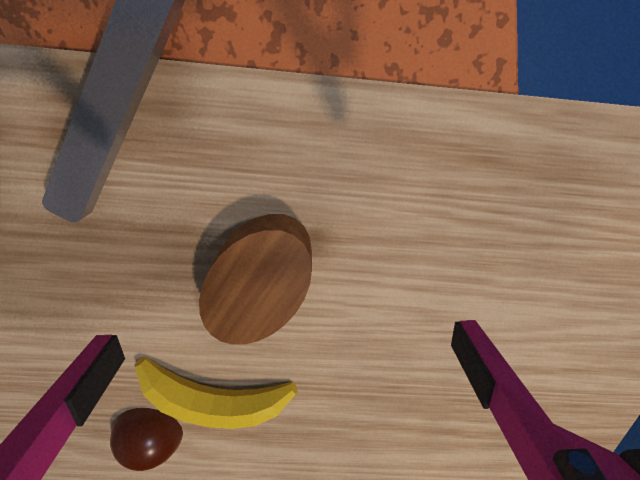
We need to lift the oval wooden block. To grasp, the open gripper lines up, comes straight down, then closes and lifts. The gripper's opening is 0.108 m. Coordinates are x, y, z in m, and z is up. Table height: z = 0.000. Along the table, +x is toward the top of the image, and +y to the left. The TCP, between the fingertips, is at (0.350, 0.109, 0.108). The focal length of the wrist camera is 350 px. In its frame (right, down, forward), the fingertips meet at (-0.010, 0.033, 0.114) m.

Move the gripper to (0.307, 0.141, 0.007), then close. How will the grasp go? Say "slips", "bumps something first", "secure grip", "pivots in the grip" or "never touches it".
secure grip

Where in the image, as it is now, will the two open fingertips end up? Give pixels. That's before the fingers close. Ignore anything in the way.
(164, 286) and (333, 280)

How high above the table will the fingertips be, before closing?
0.007 m

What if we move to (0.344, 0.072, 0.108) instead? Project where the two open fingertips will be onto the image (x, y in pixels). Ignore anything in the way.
(238, 357) and (557, 344)

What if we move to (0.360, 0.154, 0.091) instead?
(8, 292) and (314, 281)

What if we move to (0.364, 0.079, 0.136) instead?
(176, 384) and (630, 364)

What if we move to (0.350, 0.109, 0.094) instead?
(140, 318) and (438, 307)

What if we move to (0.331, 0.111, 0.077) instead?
(163, 329) and (414, 319)

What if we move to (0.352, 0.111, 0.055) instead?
(171, 260) and (406, 252)

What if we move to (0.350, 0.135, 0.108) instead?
(41, 348) and (374, 334)
